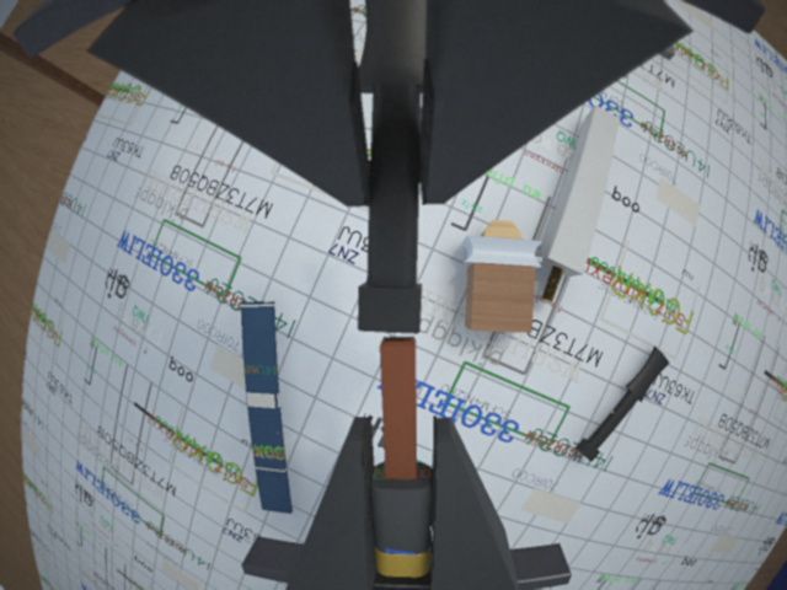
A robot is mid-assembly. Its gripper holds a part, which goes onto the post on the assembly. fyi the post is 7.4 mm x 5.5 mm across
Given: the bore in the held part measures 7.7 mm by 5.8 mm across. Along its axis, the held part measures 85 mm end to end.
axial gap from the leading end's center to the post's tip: 0.0025 m
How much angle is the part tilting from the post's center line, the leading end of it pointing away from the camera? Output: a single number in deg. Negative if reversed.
-1
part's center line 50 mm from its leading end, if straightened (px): (383, 94)
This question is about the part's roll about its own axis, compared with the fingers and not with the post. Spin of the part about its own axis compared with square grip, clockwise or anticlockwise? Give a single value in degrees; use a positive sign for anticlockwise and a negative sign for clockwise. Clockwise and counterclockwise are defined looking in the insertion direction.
-5
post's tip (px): (398, 338)
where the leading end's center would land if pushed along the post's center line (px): (391, 338)
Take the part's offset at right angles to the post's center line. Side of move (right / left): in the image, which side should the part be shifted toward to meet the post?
Right
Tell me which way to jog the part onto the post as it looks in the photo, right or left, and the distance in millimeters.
Right, 1.5 millimeters
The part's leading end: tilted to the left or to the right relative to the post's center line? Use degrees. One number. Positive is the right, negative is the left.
-3
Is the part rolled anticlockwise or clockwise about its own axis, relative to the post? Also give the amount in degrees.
0°
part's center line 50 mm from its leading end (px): (396, 95)
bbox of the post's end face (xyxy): [380, 335, 414, 342]
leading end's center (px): (390, 327)
